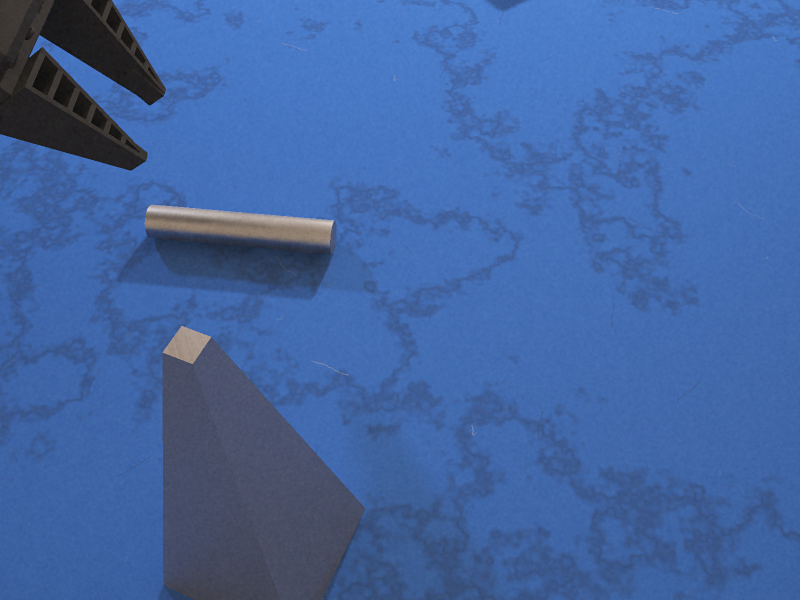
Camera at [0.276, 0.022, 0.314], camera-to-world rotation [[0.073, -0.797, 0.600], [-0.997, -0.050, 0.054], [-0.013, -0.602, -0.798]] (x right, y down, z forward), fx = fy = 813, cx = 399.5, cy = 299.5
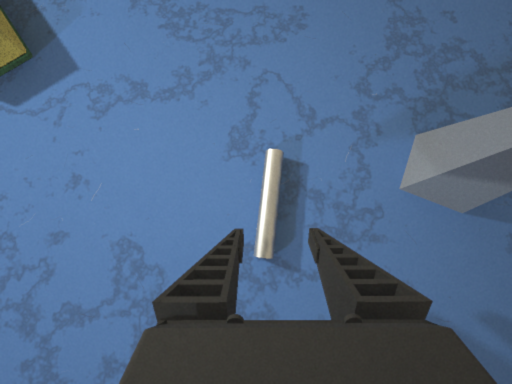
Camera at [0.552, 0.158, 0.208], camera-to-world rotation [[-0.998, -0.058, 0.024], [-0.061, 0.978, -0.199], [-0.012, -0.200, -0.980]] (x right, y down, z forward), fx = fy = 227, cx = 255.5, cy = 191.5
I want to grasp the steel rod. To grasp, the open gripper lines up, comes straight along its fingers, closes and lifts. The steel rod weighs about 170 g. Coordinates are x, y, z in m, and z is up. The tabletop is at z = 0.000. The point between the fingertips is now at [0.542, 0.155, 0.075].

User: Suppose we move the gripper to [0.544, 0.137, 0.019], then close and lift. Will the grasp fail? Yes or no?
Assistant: Yes

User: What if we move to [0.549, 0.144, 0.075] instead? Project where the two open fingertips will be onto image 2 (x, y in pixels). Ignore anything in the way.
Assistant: [234, 214] and [297, 214]

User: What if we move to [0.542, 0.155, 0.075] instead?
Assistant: [243, 235] and [308, 235]

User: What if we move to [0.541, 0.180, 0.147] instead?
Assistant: [223, 335] and [377, 335]

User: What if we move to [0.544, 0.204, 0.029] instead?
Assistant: [241, 303] and [291, 303]

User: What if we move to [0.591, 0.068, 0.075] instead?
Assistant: [178, 95] and [235, 95]

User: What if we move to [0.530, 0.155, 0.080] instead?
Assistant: [265, 236] and [332, 236]

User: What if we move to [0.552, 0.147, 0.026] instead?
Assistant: [236, 224] and [282, 224]

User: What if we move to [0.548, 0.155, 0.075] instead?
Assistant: [234, 234] and [298, 234]
